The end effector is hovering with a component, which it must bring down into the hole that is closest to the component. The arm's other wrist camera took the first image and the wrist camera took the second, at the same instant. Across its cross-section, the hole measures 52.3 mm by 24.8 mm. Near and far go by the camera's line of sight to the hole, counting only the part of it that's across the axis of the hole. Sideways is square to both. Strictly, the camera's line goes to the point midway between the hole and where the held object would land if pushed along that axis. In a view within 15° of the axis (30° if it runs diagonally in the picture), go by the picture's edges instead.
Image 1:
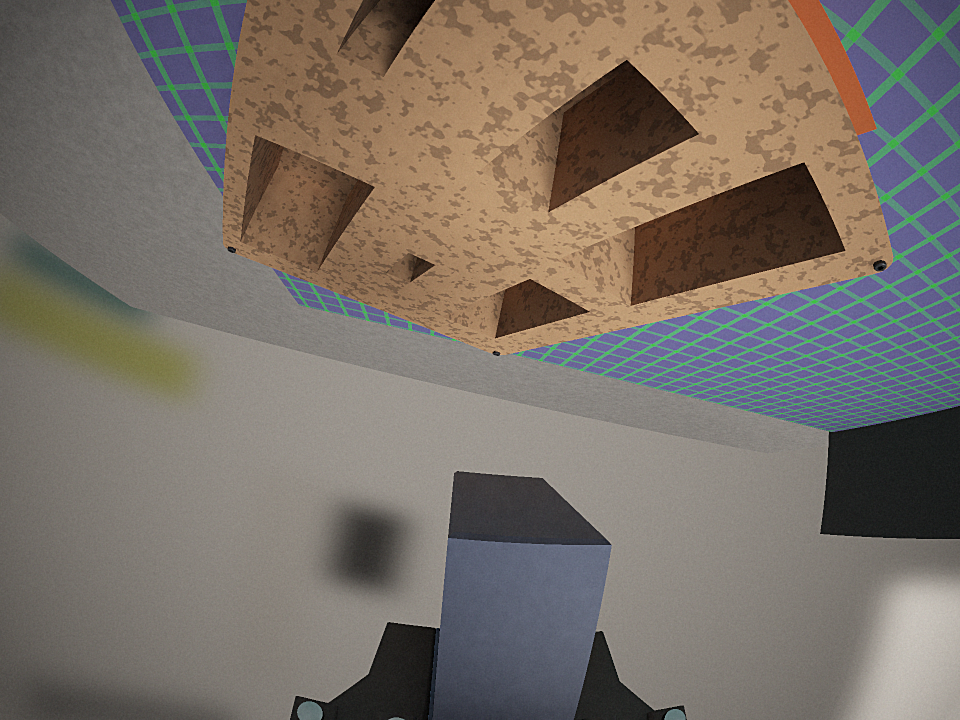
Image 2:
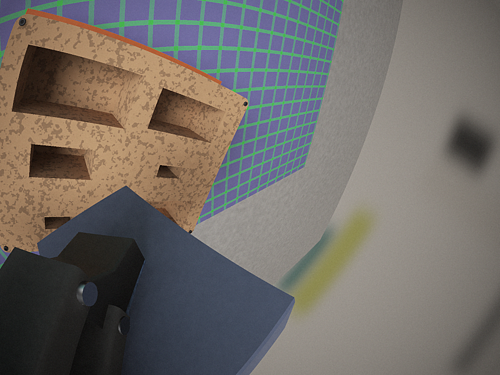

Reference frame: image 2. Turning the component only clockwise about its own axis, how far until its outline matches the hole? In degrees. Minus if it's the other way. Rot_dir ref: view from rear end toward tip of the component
+29
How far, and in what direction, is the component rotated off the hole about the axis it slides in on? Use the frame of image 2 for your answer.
29 degrees counterclockwise
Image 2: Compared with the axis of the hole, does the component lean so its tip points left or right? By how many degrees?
left, 8 deg
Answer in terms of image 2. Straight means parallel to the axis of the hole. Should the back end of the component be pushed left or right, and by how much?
Left, 8°
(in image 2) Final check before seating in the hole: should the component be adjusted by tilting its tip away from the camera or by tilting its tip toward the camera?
It should be adjusted by tilting its tip 9° toward the camera.
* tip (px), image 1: (511, 497)
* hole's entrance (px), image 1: (580, 149)
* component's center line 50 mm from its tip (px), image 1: (486, 697)
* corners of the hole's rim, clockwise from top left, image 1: (479, 170), (626, 59), (699, 134), (548, 212)
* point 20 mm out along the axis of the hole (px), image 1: (573, 212)
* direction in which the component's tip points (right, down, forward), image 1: [0.10, -0.99, 0.09]
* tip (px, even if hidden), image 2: (91, 231)
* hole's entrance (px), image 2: (61, 163)
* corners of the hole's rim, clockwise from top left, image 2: (31, 144), (96, 150), (90, 180), (29, 177)
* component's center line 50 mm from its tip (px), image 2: (146, 304)
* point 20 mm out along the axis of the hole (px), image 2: (63, 176)
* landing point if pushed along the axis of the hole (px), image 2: (73, 159)
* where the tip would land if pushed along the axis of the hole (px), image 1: (566, 172)
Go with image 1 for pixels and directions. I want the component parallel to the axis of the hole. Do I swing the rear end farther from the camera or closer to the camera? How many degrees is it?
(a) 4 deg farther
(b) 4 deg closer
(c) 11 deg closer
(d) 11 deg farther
c
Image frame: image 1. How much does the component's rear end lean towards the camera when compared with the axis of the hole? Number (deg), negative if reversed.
-11
